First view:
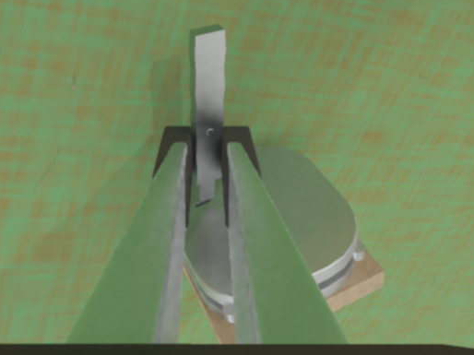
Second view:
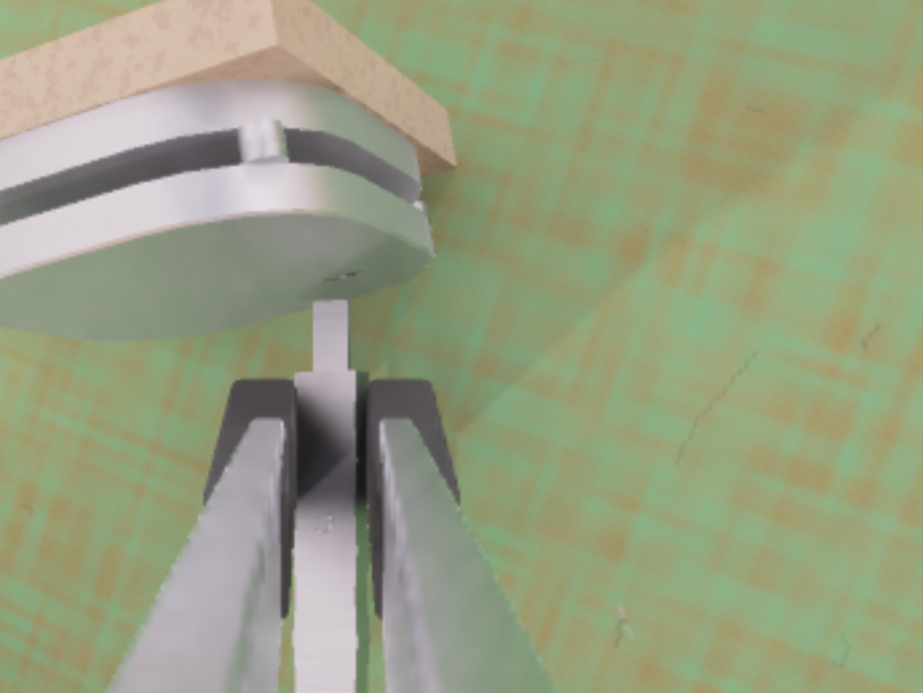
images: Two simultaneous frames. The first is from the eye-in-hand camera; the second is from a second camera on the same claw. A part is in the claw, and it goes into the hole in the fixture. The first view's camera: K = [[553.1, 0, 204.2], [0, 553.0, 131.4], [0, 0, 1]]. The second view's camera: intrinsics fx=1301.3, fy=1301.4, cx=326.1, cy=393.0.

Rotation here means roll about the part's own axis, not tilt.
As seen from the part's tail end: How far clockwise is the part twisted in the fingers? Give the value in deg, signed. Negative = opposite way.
-26

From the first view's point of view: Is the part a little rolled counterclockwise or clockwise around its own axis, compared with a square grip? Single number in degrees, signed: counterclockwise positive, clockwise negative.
26

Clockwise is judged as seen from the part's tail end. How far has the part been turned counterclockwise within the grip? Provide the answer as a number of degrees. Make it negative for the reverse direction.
26
